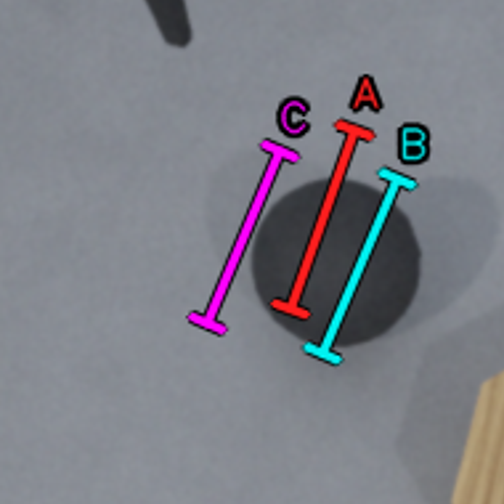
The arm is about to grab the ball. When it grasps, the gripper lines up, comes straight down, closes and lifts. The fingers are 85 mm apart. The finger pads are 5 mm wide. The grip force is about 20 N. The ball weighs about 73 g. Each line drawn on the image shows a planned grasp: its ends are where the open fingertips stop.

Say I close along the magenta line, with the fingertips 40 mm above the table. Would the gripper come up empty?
Yes
